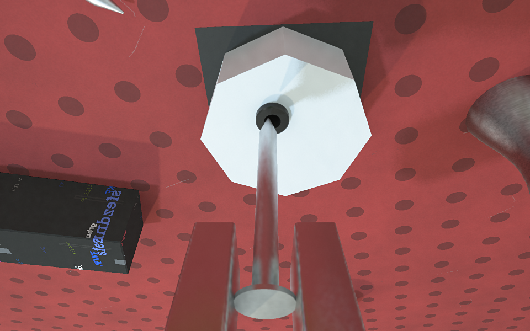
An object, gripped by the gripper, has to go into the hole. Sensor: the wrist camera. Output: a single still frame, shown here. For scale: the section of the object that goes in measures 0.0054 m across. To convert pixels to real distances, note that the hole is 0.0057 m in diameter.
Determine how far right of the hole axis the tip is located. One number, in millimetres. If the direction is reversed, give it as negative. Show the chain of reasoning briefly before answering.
Tip at (268, 119), hole at (272, 121)
Gap along the axis ≈ 2.8 mm
Pushed straight in, it lands at (268, 114)
Its miss has a component of 4.0 px left
Scale that way ≈ 2.98 px/mm
Offset = 4.0 / 2.98 = 1.3 mm
Answer: -1.3

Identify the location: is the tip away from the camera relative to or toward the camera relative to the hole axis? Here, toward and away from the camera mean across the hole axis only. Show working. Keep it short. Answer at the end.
Tip at (268, 119), hole at (272, 121)
Gap along the axis ≈ 2.8 mm
Pushed straight in, it lands at (268, 114)
Its miss has a component of 7.0 px toward the camera
Scale that way ≈ 2.51 px/mm
Offset = 7.0 / 2.51 = 2.8 mm
Answer: Toward
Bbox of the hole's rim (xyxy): [263, 114, 280, 128]
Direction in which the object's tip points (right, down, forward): [0.02, -0.66, 0.75]
